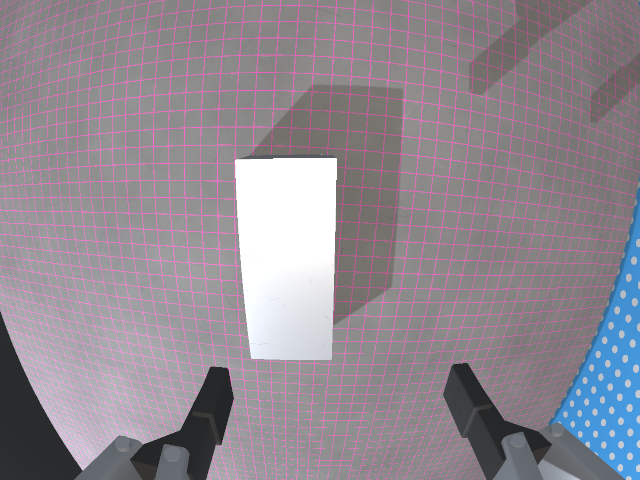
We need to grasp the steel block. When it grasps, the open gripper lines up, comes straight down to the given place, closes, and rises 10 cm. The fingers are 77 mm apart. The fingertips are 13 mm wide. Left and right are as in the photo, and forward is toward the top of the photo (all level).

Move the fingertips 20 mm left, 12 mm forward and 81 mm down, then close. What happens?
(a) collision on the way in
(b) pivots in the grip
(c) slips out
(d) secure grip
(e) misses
d

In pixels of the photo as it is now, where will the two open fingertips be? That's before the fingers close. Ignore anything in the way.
(227, 265) and (365, 266)

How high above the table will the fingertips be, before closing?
23 mm
